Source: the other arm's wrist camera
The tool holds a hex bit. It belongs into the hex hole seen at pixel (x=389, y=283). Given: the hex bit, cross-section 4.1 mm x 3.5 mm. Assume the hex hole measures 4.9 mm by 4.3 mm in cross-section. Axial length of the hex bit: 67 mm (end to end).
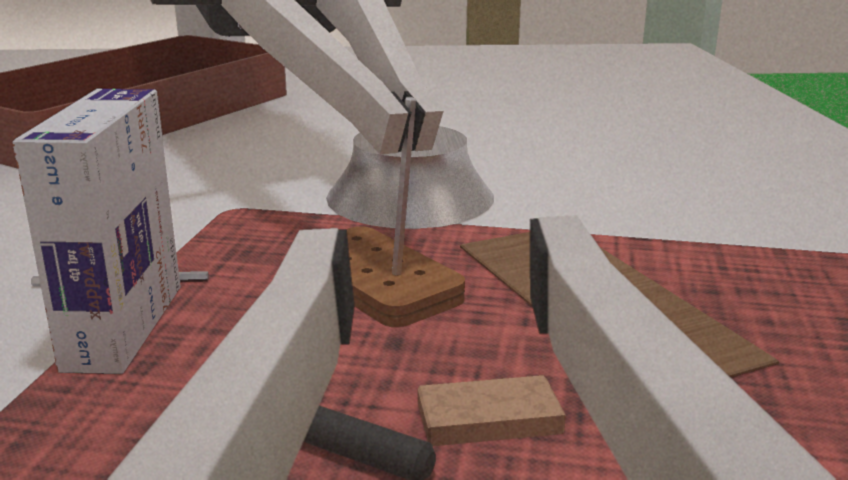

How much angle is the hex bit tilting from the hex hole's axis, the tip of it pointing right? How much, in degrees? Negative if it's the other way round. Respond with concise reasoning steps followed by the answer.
Tip at (396, 273)
50 mm back along its center line: (406, 146)
If it were straight, that would be at (395, 146)
The difference has a component of 11.9 px right
At about 2.82 px/mm, that's 11.9 / 2.82 = 4.2 mm
Its back end leans asin(4.2 / 50) = 5° that way, so its tip points left
=> -5
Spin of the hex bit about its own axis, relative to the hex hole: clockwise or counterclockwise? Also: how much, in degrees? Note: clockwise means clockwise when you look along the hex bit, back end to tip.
Can't tell exactly from this view: probably between 29° clockwise and 15° counterclockwise. I'd look again from closer, or from another side.
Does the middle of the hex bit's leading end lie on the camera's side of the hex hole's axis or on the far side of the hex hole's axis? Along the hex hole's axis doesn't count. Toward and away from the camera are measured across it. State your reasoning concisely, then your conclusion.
Tip at (396, 273), hex hole at (389, 283)
Gap along the axis ≈ 0.3 mm
Pushed straight in, it lands at (396, 274)
Its miss has a component of 8.9 px away from the camera
Scale that way ≈ 1.18 px/mm
Offset = 8.9 / 1.18 = 7.5 mm
=> Far side
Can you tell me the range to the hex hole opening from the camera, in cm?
31.9 cm
